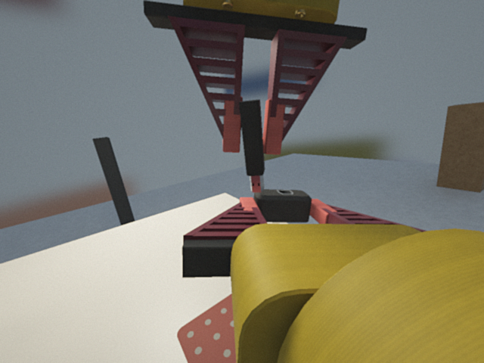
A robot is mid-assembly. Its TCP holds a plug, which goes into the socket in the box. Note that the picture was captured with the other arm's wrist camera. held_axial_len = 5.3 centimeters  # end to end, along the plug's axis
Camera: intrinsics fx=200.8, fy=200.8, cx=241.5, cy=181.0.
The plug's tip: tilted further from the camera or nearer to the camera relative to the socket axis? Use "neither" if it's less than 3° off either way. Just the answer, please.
further
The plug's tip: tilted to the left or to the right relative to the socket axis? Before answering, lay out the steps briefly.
Tip at (257, 190)
50 mm back along its center line: (250, 107)
If it were straight, that would be at (264, 106)
The difference has a component of 11.9 px to the left
At about 1.79 px/mm, that's 11.9 / 1.79 = 6.6 mm
Its rear end leans asin(6.6 / 50) = 8° that way, so its tip points to the right
Answer: right
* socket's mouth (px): (285, 192)
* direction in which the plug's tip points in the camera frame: [0.11, 0.91, 0.40]
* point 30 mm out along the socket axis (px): (290, 147)
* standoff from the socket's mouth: 2.8 mm
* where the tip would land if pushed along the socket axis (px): (257, 194)
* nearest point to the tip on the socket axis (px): (285, 188)
